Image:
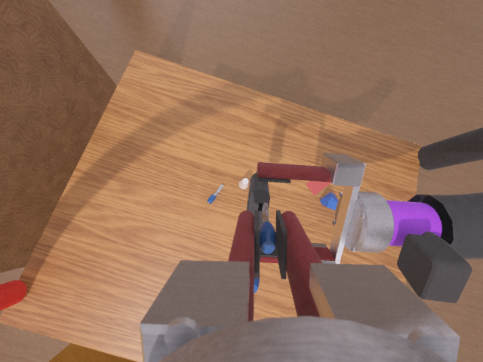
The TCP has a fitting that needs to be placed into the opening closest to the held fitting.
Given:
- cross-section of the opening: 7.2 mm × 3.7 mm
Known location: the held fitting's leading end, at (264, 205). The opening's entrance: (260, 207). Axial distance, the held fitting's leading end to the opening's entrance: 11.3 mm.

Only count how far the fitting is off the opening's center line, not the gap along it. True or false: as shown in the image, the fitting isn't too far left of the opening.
True

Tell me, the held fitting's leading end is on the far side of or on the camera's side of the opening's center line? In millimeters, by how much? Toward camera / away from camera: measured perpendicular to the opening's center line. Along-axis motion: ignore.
camera's side, 6.8 mm

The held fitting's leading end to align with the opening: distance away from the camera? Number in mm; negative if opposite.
6.8

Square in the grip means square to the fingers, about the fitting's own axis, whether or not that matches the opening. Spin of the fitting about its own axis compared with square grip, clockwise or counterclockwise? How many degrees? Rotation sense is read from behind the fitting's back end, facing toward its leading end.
Hard to tell from this view: somewhere between 37 degrees clockwise and 4 degrees clockwise. A closer look or another angle would help.

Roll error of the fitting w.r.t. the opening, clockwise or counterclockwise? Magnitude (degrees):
Can't tell exactly from this view: probably between 23 degrees clockwise and 11 degrees counterclockwise. A closer look or another angle would help.
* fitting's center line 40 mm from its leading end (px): (267, 239)
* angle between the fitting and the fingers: 11 degrees
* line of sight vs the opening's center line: 28 degrees
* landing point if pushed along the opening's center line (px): (264, 199)
